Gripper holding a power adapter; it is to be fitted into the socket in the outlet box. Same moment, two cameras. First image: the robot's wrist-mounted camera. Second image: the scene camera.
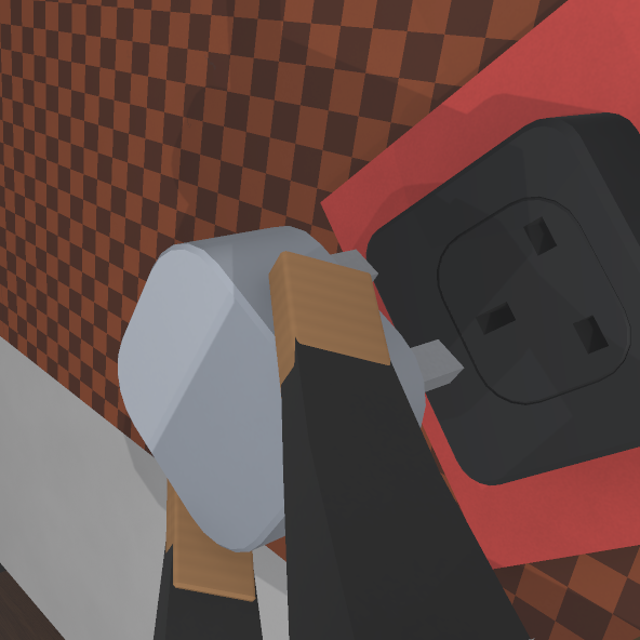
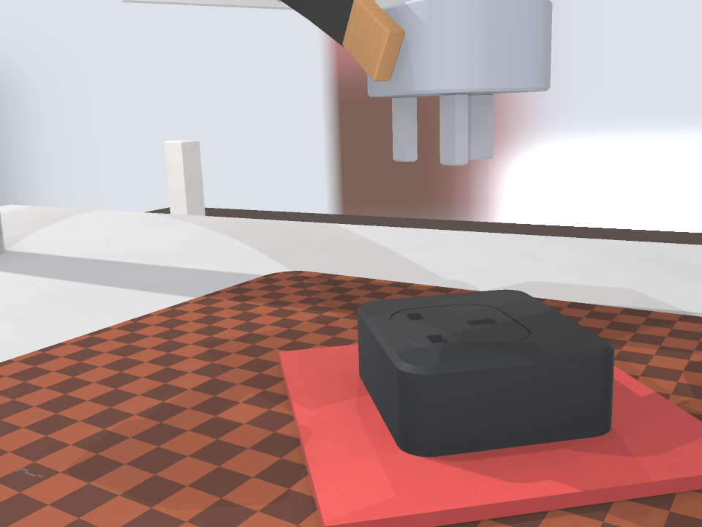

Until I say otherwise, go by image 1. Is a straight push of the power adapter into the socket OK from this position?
No. Roll the power adapter 19.8° clockwise, as seen from its tail end. Then slide it straight in.
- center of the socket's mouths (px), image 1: (524, 304)
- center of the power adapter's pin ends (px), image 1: (375, 349)
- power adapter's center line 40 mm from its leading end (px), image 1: (201, 402)
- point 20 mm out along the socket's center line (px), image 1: (466, 321)
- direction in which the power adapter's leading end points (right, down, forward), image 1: [0.83, -0.22, 0.51]
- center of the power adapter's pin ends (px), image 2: (456, 160)
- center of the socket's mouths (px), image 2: (457, 324)
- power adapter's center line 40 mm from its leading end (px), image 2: (456, 7)
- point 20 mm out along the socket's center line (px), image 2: (456, 256)
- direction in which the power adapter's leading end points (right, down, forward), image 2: [0.03, 0.98, 0.21]
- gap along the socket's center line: 46.9 mm
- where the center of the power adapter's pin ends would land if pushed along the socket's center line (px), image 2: (457, 324)
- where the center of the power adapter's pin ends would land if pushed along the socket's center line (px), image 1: (524, 304)
